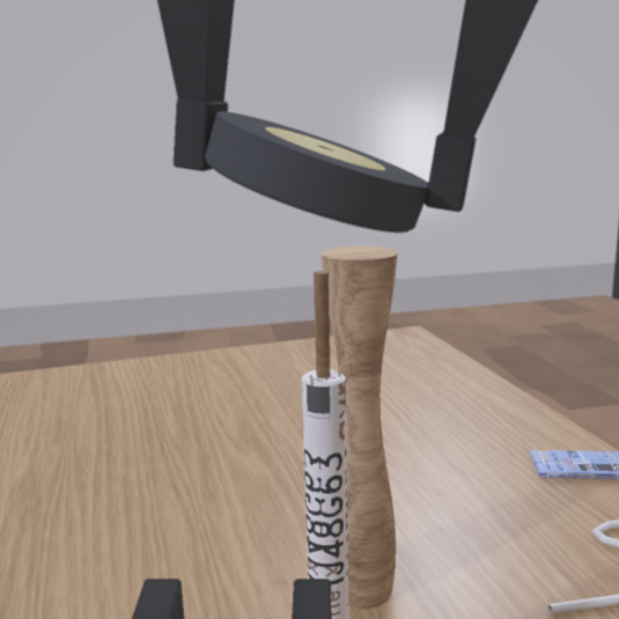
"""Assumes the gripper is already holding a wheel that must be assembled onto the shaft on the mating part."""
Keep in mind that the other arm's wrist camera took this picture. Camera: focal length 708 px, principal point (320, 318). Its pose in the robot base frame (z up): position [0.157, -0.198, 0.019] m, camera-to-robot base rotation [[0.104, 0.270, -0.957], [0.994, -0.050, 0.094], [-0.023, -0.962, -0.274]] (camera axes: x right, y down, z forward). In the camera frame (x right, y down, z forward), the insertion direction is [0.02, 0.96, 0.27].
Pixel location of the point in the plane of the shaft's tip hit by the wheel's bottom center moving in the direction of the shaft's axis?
(313, 277)
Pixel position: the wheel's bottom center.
(311, 193)
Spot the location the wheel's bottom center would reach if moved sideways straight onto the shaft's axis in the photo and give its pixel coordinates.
(319, 190)
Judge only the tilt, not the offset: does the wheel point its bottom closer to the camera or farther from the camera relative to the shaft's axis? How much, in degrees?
farther, 3 degrees
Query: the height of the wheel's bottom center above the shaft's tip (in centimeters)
1.9 cm
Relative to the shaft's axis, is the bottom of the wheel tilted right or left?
left
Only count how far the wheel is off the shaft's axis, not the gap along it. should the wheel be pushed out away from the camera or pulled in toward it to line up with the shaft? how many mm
pushed out away from the camera, 6 mm
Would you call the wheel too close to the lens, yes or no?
Yes
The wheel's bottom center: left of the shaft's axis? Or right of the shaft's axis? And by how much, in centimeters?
left, 0.2 cm
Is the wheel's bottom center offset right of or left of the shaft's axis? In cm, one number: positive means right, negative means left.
-0.2
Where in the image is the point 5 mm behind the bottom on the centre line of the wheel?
(318, 171)
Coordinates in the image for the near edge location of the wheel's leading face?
(308, 213)
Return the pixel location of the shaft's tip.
(321, 272)
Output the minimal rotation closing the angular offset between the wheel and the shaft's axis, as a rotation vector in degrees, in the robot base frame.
[19, -5, 0]
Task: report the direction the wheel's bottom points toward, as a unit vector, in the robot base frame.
[-0.09, -0.33, -0.94]
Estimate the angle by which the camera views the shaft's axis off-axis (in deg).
78 degrees
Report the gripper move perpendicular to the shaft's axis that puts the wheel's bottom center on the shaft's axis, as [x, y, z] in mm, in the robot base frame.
[-5.4, 2.3, 0.0]
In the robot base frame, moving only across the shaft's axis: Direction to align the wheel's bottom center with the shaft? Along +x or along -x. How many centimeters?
-x, 0.5 cm
